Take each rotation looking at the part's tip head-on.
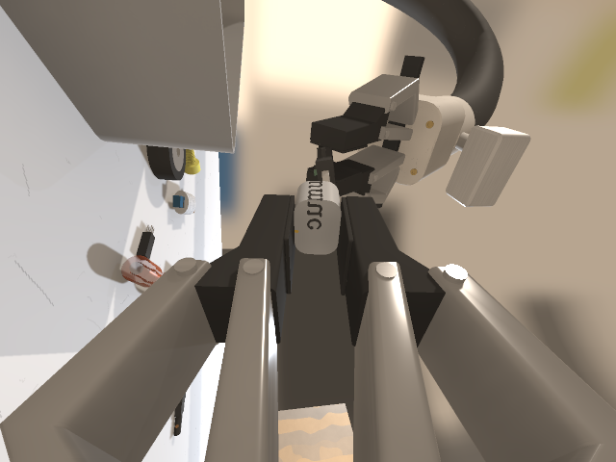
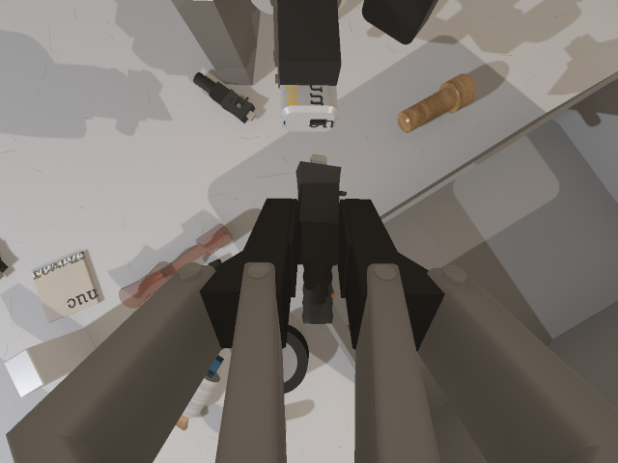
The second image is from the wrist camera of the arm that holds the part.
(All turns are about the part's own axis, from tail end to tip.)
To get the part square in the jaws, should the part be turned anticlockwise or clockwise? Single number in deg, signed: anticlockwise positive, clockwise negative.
-15

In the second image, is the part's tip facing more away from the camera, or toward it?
Away
